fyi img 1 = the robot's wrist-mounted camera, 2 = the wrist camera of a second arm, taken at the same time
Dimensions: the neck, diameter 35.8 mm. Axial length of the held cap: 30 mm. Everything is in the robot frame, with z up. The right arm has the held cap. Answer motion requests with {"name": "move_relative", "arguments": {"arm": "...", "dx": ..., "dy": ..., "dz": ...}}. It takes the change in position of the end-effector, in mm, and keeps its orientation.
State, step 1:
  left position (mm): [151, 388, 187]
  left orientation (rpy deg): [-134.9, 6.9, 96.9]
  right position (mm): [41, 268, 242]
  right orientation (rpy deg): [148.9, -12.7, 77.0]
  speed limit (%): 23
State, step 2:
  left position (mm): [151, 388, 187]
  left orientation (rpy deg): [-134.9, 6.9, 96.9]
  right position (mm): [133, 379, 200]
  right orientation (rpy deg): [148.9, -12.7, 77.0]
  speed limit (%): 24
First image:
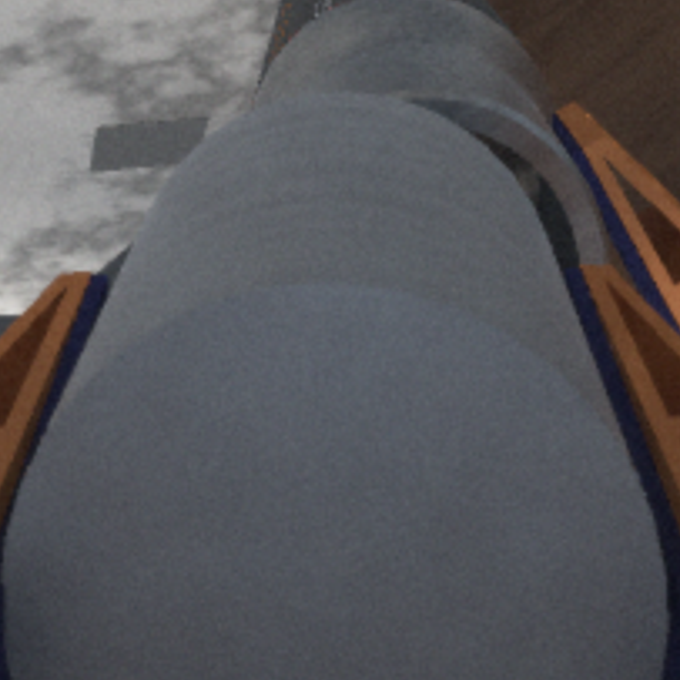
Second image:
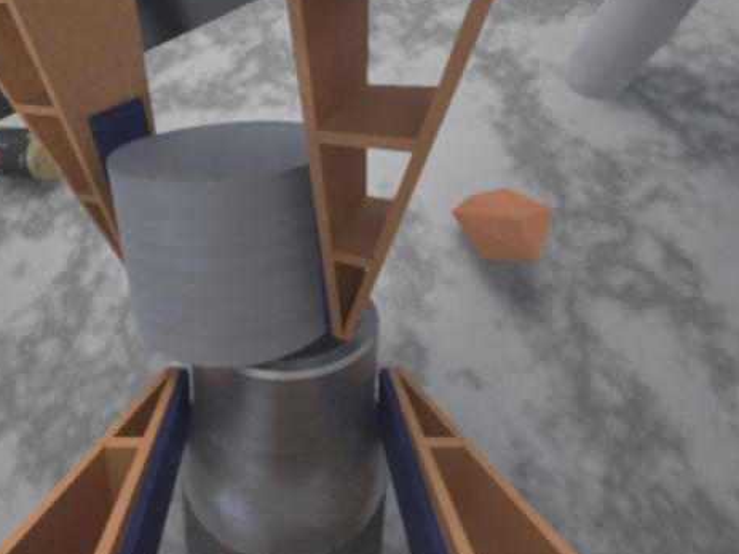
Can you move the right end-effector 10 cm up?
{"name": "move_relative", "arguments": {"arm": "right", "dx": 0, "dy": 0, "dz": 100}}
